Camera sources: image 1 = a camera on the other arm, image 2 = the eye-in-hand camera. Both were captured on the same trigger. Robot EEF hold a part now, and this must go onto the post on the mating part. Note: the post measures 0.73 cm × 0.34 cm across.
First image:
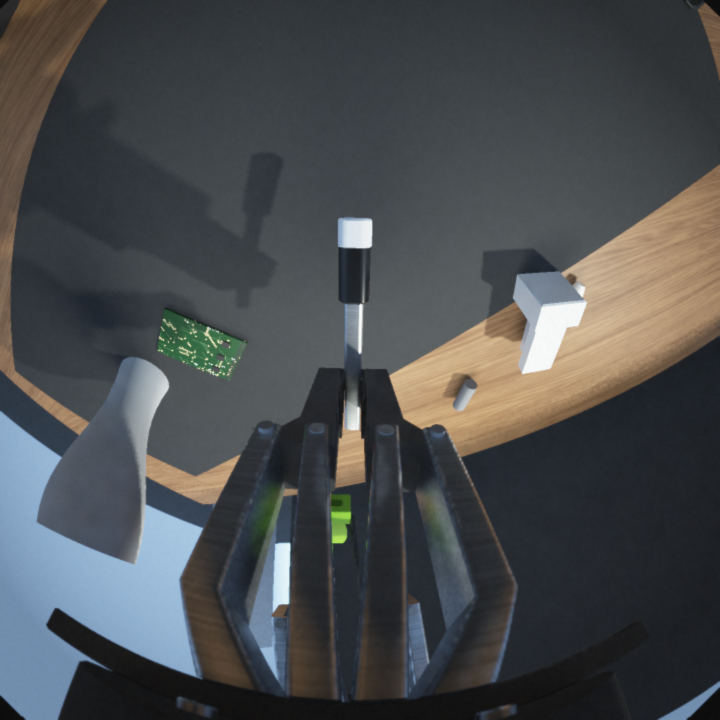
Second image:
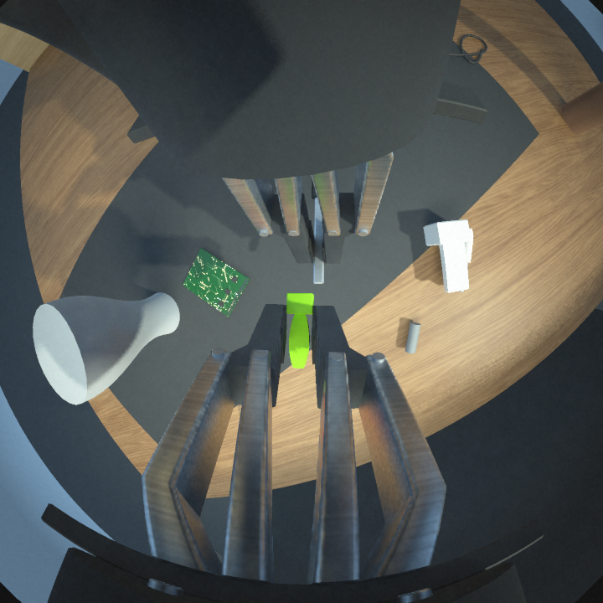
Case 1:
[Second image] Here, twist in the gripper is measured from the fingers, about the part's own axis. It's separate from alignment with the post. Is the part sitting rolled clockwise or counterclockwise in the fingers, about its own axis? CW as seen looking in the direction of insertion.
counterclockwise
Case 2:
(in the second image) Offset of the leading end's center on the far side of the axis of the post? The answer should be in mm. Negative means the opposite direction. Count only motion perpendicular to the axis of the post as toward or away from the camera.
-34.2
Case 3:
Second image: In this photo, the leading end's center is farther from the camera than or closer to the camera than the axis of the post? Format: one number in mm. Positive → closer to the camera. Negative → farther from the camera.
34.2
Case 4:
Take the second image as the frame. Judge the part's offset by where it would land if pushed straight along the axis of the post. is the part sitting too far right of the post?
no
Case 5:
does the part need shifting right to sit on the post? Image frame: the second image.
yes
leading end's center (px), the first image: (334, 502)
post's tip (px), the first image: (352, 428)
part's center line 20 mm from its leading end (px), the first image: (336, 524)
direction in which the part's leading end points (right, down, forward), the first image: [0.02, -0.88, -0.48]
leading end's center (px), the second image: (300, 294)
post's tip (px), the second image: (318, 283)
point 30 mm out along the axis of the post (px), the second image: (317, 329)
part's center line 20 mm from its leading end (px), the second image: (299, 332)
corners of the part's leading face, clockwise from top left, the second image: (286, 292), (312, 293), (314, 295), (289, 295)
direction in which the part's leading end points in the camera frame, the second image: [0.03, -0.99, 0.13]
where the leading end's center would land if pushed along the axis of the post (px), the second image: (301, 272)
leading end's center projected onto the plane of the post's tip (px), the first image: (333, 486)
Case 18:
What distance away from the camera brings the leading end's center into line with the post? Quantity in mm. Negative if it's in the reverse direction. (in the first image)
34.7
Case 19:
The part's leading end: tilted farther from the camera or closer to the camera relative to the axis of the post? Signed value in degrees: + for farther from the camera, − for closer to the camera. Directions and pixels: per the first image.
0
